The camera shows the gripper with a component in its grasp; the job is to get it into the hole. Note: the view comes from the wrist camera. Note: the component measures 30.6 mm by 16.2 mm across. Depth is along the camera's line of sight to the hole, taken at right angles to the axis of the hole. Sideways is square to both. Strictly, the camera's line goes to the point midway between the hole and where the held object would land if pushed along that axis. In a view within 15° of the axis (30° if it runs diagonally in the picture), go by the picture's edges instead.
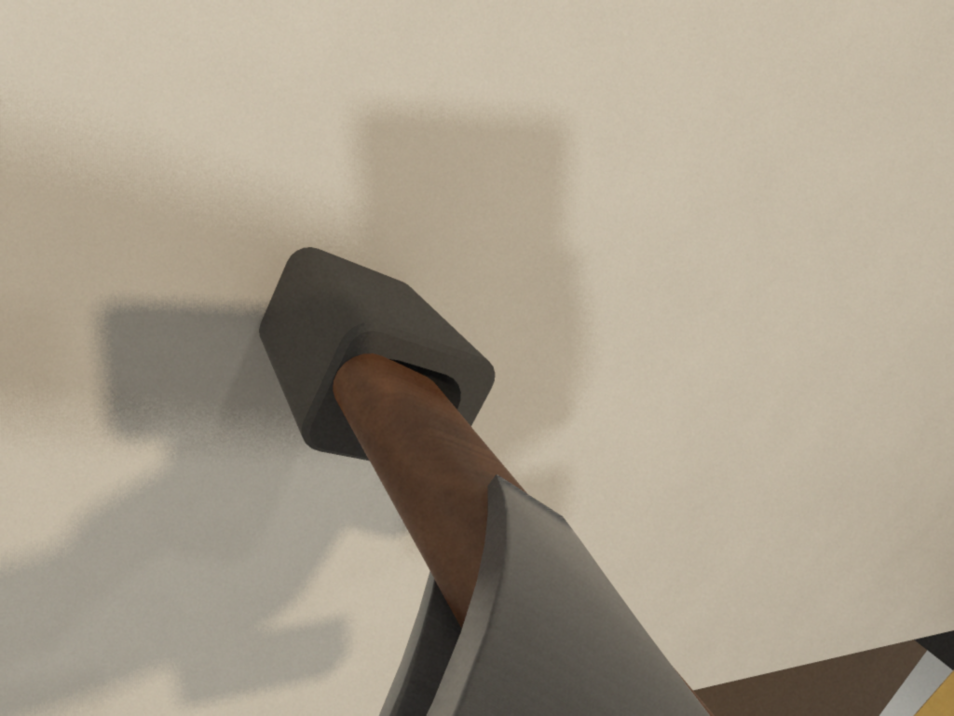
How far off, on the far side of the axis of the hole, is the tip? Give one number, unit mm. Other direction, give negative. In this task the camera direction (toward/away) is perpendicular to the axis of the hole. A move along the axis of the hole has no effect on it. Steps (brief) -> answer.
Tip at [388, 392], hole at [408, 396]
Gap along the axis ≈ 1.1 mm
Pushed straight in, it lands at [386, 390]
Its miss has a component of 17.6 px toward the camera
Scale that way ≈ 3.13 px/mm
Offset = 17.6 / 3.13 = 5.6 mm
=> -5.6
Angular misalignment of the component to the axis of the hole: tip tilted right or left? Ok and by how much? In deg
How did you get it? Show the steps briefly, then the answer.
Tip at [388, 392]
50 mm back along its center line: [474, 516]
If it were straight, that would be at [474, 516]
The difference has a component of 0.4 px left
At about 5.27 px/mm, that's 0.4 / 5.27 = 0.1 mm
Its back end leans asin(0.1 / 50) = 0° that way
=> 0°
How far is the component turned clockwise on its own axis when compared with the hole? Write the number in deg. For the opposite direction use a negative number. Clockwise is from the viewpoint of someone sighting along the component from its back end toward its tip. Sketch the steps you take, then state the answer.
Across its tip, its midline runs from [371, 418] to [405, 366]
Matched to the hole, that would run from [375, 419] to [401, 365]
So it's rolled about 8° clockwise
=> 8
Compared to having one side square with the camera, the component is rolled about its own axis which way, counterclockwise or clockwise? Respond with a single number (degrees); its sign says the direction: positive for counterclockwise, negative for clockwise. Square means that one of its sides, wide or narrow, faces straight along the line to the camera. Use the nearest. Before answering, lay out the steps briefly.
Across its tip, its midline runs from [371, 418] to [405, 366]
Square to the camera, that would run from [361, 411] to [414, 374]
So it's rolled about 27° counterclockwise
=> 27
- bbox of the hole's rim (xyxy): [350, 359, 460, 431]
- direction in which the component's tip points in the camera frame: [-0.44, -0.43, 0.79]
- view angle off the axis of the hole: 37°
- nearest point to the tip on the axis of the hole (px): [409, 399]
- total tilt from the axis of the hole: 0°
